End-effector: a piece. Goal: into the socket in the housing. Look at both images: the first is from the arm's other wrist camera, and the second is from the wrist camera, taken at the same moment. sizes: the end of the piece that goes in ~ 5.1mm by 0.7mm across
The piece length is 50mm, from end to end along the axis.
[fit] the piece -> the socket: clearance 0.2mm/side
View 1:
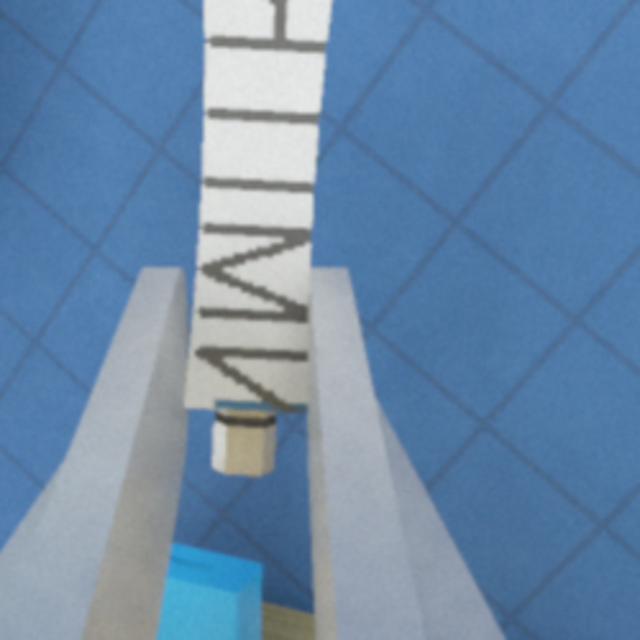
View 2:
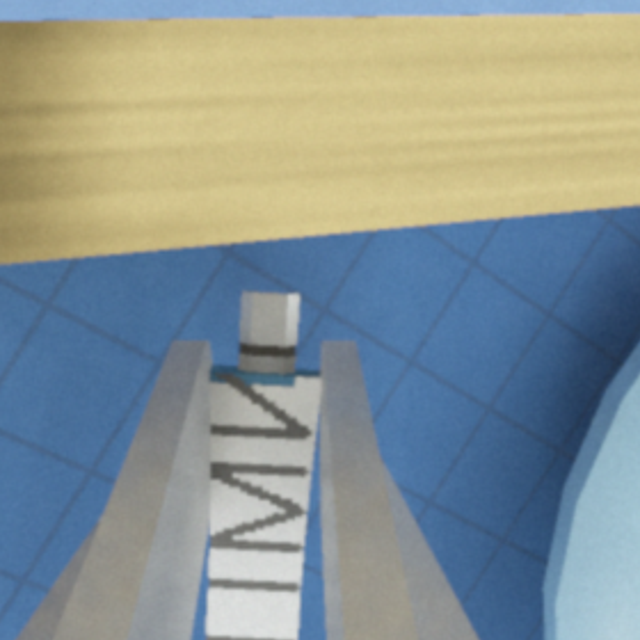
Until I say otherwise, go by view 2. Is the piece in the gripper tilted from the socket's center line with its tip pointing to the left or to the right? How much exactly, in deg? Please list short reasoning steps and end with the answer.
Tip at (270, 293)
30 mm back along its center line: (253, 618)
If it were straight, that would be at (267, 592)
The difference has a component of 13.2 px to the left
At about 10.71 px/mm, that's 13.2 / 10.71 = 1.2 mm
Its rear end leans asin(1.2 / 30) = 2° that way, so its tip points to the right
Final answer: 2° right
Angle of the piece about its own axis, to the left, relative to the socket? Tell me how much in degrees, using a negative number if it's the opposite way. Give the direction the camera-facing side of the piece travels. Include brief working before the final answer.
Across its tip, its midline runs from (242, 291) to (298, 294)
Matched to the socket, that would run from (244, 293) to (295, 293)
So it's rolled about 23° to the left
Final answer: 23
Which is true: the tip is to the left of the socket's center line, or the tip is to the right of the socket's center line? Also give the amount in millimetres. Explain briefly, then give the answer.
Tip at (270, 293), socket at (318, 176)
Gap along the axis ≈ 10.0 mm
Pushed straight in, it lands at (271, 181)
Its miss has a component of 46.8 px to the left
Scale that way ≈ 11.61 px/mm
Offset = 46.8 / 11.61 = 4.0 mm
Final answer: 4.0 mm left
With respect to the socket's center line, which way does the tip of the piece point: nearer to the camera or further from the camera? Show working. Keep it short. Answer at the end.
Tip at (270, 293)
30 mm back along its center line: (253, 618)
If it were straight, that would be at (267, 592)
The difference has a component of 30.3 px nearer to the camera
At about 6.19 px/mm, that's 30.3 / 6.19 = 4.9 mm
Its rear end leans asin(4.9 / 30) = 9° that way, so its tip points further from the camera
Final answer: Further
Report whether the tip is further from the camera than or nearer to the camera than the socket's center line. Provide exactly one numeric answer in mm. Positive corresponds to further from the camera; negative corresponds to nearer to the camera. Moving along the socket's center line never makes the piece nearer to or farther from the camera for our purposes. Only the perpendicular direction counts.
-2.4
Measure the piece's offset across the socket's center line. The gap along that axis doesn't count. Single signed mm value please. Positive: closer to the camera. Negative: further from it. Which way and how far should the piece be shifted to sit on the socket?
-2.4
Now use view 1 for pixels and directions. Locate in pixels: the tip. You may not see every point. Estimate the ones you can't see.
(242, 472)
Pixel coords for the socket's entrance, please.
(196, 565)
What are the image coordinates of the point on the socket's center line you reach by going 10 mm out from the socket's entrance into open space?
(196, 458)
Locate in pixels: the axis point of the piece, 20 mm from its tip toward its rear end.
(254, 253)
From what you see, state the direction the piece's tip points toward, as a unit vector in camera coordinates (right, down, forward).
[-0.06, 0.93, 0.37]
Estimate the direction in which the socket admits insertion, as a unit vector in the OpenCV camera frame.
[-0.02, 0.98, 0.22]
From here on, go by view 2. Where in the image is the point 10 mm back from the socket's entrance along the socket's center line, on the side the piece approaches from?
(316, 286)
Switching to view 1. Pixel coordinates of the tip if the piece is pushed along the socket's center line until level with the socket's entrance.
(241, 580)
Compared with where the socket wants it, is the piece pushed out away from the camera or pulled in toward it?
Pulled in
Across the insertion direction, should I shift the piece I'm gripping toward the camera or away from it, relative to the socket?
I should shift it away from the camera.
